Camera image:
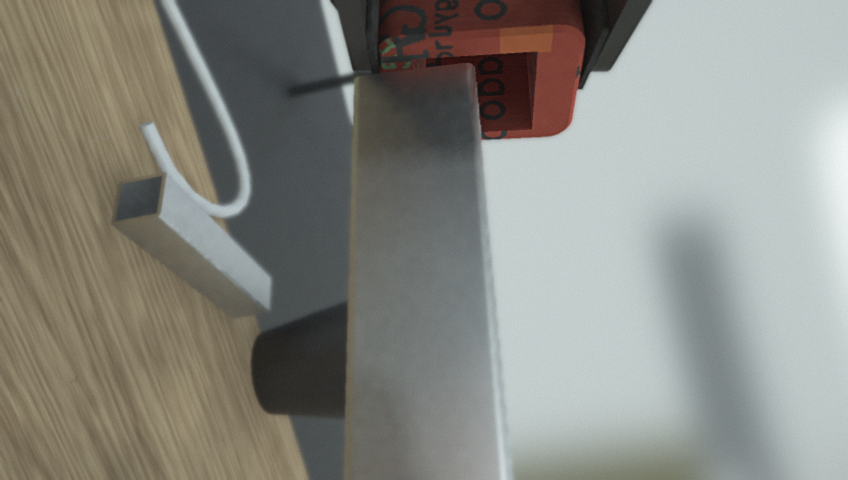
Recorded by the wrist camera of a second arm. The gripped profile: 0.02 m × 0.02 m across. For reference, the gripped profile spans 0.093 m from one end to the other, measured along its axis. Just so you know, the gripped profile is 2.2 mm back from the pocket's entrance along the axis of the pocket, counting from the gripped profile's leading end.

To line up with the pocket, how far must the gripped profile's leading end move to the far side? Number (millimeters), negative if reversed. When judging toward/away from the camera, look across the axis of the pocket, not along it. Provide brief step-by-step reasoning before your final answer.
Tip at (421, 108), pocket at (476, 96)
Gap along the axis ≈ 2.2 mm
Pushed straight in, it lands at (421, 99)
Its miss has a component of 1.6 px to the far side
Scale that way ≈ 3.74 px/mm
Offset = 1.6 / 3.74 = 0.4 mm
=> -0.4
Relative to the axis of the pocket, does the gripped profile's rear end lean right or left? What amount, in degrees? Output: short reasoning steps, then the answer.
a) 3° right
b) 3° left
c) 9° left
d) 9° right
Tip at (421, 108)
50 mm back along its center line: (432, 394)
If it were straight, that would be at (413, 395)
The difference has a component of 18.5 px right
At about 7.22 px/mm, that's 18.5 / 7.22 = 2.6 mm
Its rear end leans asin(2.6 / 50) = 3° that way, so its tip points left
=> a
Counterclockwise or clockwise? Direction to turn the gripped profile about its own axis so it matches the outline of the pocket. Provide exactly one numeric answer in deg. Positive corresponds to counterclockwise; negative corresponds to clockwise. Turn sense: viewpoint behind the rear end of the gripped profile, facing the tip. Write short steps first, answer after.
Across its tip, its midline runs from (365, 115) to (478, 102)
Matched to the pocket, that would run from (364, 114) to (478, 103)
So it's rolled about 2° counterclockwise
=> -2
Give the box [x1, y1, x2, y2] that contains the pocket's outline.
[411, 51, 537, 134]
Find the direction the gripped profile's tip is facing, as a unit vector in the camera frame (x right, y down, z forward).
[-0.03, -0.89, 0.46]
